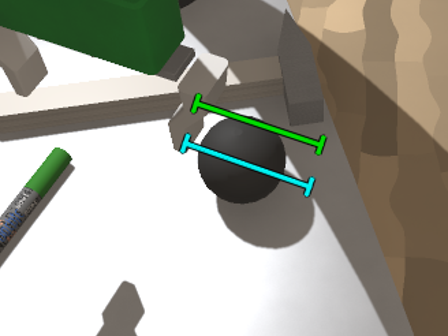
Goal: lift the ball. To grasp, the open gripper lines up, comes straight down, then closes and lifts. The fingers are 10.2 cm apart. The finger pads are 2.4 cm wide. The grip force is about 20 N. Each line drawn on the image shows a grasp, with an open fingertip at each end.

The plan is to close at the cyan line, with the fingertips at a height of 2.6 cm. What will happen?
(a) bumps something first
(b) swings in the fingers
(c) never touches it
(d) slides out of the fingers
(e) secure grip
e
